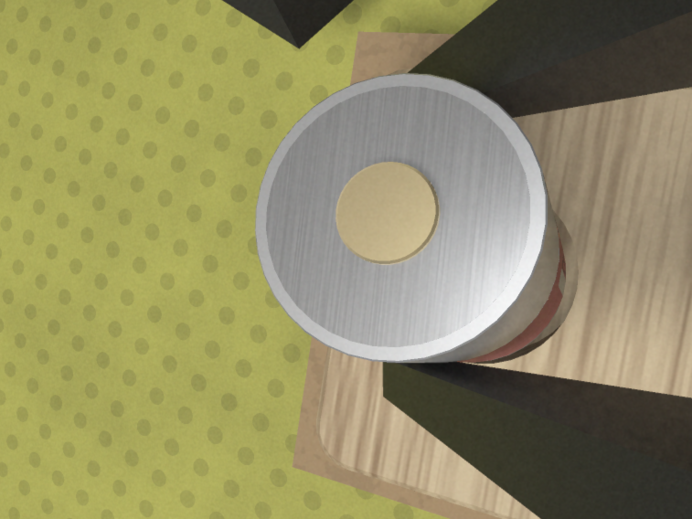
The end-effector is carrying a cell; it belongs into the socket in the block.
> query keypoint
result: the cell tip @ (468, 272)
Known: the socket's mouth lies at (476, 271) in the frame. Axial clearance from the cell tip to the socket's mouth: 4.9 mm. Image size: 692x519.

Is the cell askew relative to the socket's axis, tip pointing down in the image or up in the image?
Down

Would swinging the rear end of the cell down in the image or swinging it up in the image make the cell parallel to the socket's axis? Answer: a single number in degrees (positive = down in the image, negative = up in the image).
8.4

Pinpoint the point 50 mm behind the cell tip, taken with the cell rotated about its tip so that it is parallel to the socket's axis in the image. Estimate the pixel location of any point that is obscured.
(394, 287)

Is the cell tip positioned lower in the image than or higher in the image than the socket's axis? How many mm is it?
Higher, 0.1 mm

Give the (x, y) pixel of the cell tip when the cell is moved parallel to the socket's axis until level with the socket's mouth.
(473, 271)

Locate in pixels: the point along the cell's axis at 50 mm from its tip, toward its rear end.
(409, 229)

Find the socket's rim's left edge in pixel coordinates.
(385, 269)

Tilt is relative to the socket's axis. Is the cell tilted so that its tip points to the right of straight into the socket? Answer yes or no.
no
